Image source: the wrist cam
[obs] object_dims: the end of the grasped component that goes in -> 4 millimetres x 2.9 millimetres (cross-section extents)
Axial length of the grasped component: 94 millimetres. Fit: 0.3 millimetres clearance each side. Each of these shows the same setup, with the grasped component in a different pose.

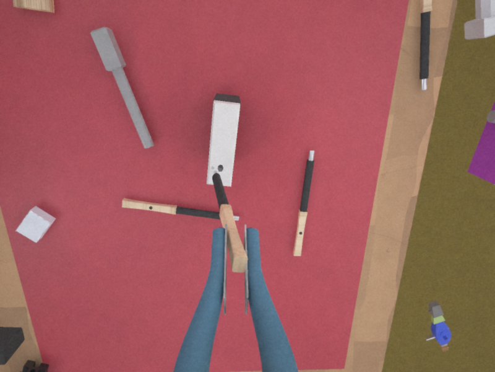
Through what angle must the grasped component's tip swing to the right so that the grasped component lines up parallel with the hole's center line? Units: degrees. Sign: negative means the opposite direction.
8.2
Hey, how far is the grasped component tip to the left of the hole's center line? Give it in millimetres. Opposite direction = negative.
2.9

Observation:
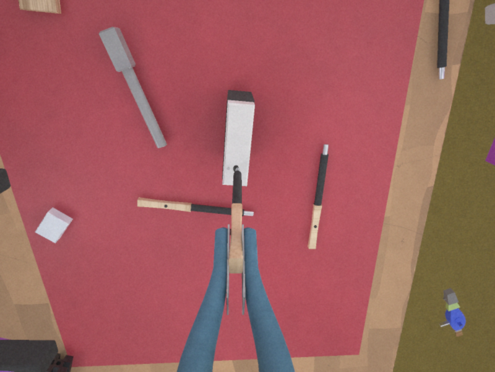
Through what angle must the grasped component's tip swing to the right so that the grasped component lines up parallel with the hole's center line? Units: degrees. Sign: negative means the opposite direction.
-1.1
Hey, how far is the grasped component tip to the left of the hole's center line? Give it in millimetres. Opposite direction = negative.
-1.0

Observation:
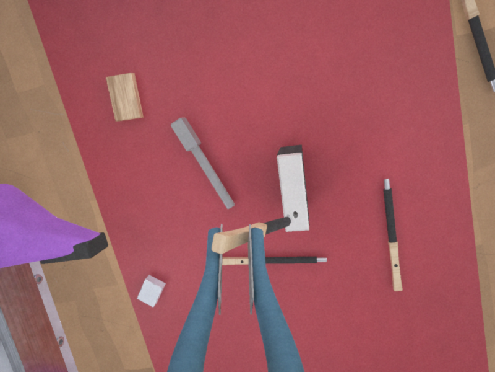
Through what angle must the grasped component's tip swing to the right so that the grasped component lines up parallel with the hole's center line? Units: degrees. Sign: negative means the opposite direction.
-14.7
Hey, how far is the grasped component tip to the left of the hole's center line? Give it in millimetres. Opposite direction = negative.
3.0

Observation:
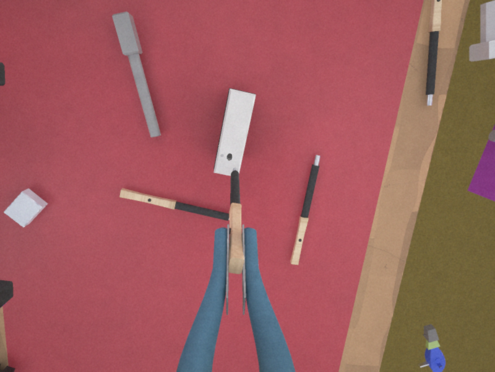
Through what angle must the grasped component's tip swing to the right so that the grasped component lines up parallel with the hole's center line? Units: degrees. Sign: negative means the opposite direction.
-1.0
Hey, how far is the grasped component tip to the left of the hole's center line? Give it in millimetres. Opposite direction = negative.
-3.1

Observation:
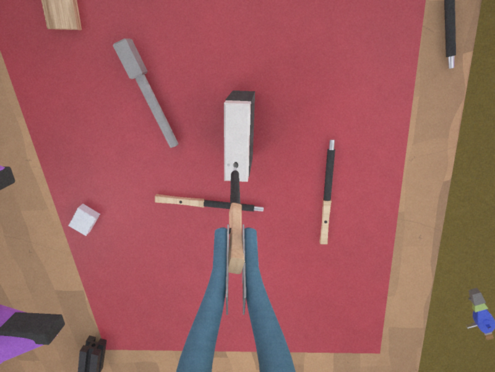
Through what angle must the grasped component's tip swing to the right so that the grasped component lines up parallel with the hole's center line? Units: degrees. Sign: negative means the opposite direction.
6.2
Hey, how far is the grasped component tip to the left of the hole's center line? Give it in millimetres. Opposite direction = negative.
-0.3

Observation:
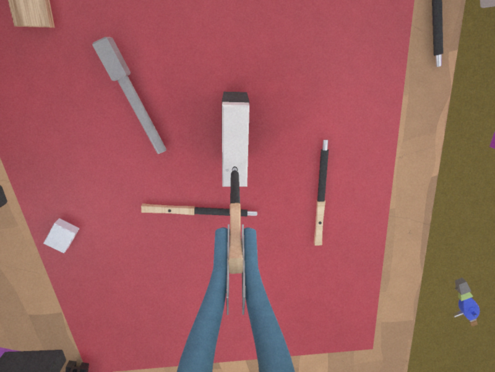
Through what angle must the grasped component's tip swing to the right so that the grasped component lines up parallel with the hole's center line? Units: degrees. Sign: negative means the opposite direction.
0.0
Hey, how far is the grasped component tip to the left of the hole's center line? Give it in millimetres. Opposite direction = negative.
0.0

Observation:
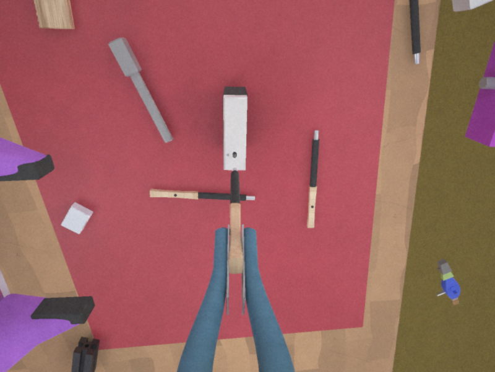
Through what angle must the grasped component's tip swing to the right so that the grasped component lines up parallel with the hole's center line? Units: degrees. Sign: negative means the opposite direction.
0.0
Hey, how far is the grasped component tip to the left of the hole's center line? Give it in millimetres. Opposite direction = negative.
0.0

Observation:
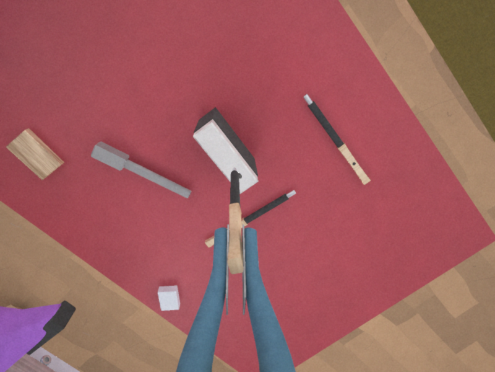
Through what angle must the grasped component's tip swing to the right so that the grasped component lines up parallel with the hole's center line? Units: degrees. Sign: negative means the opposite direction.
-0.4
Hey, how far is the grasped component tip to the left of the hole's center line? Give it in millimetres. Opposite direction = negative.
2.6
